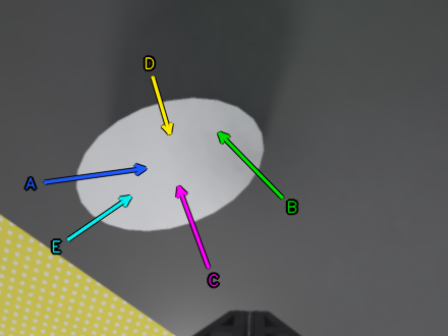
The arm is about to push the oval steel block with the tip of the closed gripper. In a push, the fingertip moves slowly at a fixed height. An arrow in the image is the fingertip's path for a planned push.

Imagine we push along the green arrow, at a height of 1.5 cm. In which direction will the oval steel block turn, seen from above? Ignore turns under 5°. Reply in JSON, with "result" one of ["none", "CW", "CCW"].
{"result": "CCW"}
